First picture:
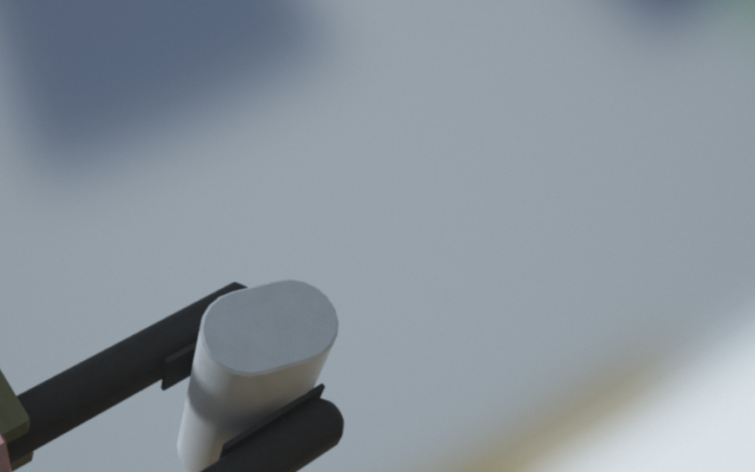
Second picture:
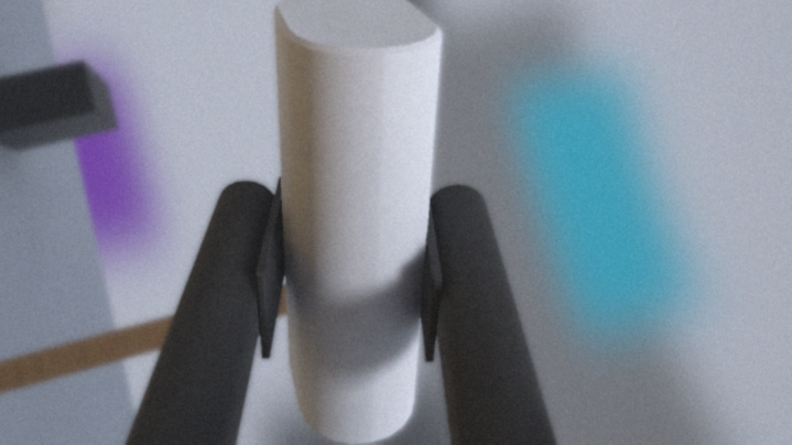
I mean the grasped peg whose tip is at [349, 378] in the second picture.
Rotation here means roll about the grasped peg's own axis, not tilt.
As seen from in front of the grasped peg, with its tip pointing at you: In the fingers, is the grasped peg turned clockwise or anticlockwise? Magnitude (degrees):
15 degrees clockwise
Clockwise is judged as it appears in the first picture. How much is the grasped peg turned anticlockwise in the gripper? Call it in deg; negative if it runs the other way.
-15
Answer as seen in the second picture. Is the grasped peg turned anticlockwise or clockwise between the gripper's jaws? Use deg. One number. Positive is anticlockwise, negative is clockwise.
15
